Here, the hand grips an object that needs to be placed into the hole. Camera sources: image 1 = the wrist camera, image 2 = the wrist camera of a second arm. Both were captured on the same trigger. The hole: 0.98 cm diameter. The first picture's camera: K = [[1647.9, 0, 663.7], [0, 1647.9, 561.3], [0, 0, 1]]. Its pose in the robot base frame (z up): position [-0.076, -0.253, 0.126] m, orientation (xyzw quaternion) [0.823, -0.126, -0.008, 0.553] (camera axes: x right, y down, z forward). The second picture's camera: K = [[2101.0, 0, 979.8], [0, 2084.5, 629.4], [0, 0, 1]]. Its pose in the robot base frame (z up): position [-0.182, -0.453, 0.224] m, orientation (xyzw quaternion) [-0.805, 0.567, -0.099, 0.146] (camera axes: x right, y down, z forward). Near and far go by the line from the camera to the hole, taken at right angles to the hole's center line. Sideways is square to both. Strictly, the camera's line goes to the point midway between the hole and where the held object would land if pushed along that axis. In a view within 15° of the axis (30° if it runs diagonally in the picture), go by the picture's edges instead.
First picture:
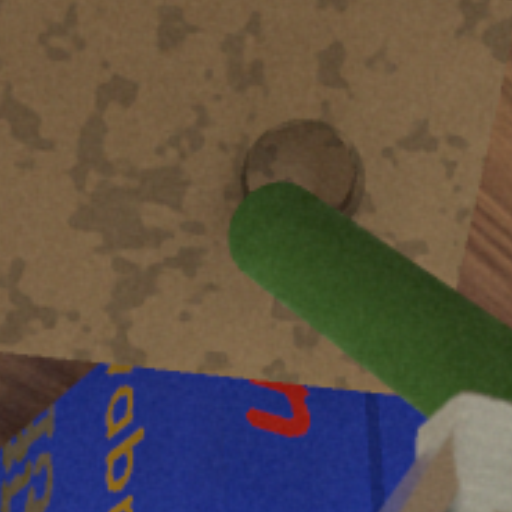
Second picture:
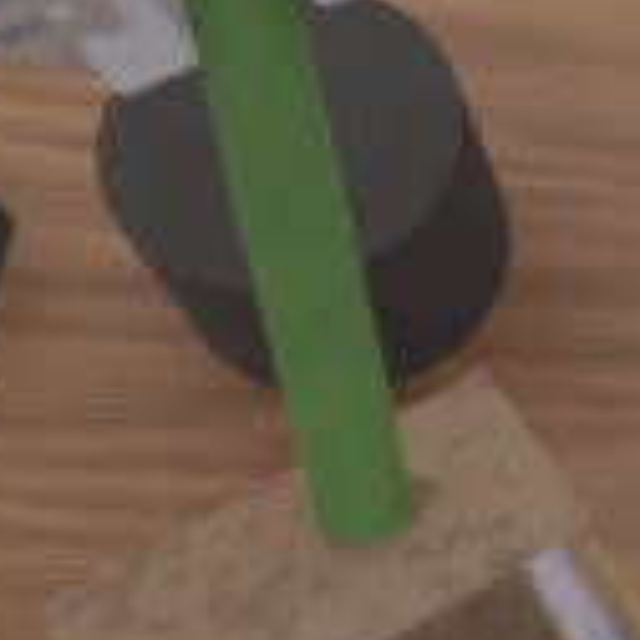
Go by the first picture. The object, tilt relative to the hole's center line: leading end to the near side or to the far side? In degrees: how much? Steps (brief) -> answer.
Leading end at [277, 232]
30 mm back along its center line: [452, 360]
If it were straight, that would be at [344, 365]
The difference has a component of 53.7 px to the far side
At about 11.88 px/mm, that's 53.7 / 11.88 = 4.5 mm
Its rear end leans asin(4.5 / 30) = 9° that way, so its leading end points to the near side
Answer: 9° to the near side

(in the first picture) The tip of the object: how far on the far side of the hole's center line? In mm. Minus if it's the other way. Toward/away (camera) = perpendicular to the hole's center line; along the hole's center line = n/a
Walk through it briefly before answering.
The first picture: leading end at [277, 232], hole at [304, 180]
The second picture: leading end at [367, 522], hole at [385, 508]
Let g be the gap along the axis, d the offset away from the first picture's camera, and s the offset to the right in the first picture
s ≈ -4.3 mm
In the first picture it looks 2.8 mm out along the axis: 0.34 g + 0.94 d + 0.04 s = 2.8
In the second picture it looks -0.3 mm out along the axis: 0.91 g - 0.34 d + 0.24 s = -0.3
Solving: g = 1.7 mm, d = 2.5 mm
Answer: 2.5

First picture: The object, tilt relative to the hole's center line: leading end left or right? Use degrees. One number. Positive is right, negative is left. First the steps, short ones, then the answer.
Leading end at [277, 232]
30 mm back along its center line: [452, 360]
If it were straight, that would be at [344, 365]
The difference has a component of 98.2 px right
At about 13.12 px/mm, that's 98.2 / 13.12 = 7.5 mm
Its rear end leans asin(7.5 / 30) = 14° that way, so its leading end points left
Answer: -14
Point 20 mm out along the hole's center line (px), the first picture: [349, 257]
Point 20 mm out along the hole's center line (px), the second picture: [281, 342]
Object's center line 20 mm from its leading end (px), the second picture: [320, 328]
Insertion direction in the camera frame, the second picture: [0.33, 0.75, 0.57]
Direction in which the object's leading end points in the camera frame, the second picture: [0.08, 0.88, 0.47]
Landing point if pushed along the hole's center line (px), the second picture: [376, 536]
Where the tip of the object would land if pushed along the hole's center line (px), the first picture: [274, 226]
